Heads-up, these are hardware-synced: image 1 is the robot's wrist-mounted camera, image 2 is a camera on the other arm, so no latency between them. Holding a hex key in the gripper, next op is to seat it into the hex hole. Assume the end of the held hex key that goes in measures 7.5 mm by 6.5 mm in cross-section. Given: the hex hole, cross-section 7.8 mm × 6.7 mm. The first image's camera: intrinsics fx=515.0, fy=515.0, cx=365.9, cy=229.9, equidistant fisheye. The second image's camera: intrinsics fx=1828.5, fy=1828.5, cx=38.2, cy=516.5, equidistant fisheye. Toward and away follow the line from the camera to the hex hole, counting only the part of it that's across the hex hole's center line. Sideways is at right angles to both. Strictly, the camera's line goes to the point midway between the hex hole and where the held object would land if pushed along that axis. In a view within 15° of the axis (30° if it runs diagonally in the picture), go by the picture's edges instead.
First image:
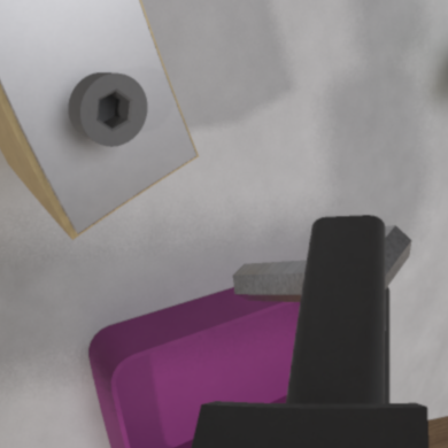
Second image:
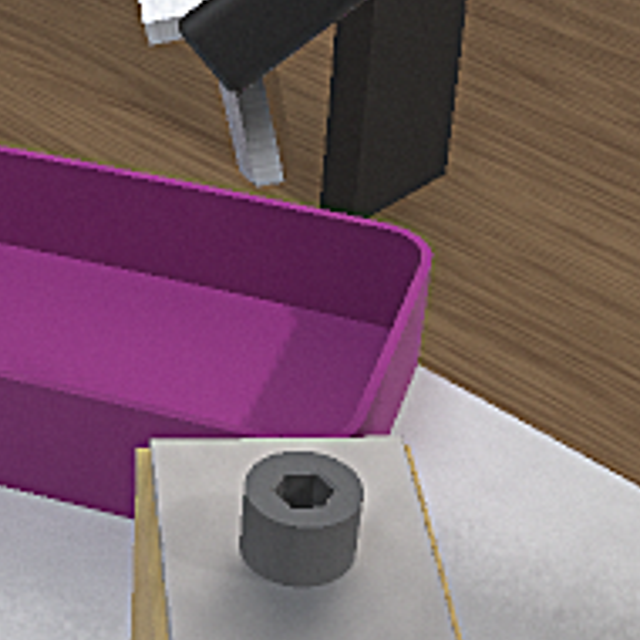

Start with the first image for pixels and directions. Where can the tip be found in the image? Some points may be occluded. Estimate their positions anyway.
(245, 282)

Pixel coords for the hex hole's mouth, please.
(114, 110)

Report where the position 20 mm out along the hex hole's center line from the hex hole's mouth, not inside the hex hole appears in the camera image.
(153, 120)

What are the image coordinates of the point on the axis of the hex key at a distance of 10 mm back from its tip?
(278, 281)

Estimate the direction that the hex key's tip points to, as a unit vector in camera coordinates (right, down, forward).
[-0.78, 0.08, 0.62]

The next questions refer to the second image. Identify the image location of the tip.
(267, 169)

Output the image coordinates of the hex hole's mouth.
(304, 488)

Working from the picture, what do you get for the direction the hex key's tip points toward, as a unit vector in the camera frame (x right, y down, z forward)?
[0.24, 0.53, 0.81]

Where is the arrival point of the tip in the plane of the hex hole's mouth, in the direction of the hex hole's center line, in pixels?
(256, 323)

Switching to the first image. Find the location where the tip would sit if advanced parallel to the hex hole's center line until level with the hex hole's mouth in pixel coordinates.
(185, 244)

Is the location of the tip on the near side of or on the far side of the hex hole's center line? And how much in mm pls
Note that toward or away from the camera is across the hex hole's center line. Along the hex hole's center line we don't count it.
31.3 mm to the far side

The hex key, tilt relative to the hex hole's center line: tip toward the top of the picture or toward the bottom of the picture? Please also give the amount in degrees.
20 degrees down

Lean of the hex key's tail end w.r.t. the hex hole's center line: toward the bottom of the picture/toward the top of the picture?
up

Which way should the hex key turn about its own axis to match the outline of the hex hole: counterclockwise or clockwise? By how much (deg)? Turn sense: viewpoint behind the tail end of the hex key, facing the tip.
1 degree counterclockwise

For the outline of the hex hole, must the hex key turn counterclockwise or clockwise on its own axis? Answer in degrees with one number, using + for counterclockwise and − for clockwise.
1

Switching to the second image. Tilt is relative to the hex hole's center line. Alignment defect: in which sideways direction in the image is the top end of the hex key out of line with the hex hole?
Left

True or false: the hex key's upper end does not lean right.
true
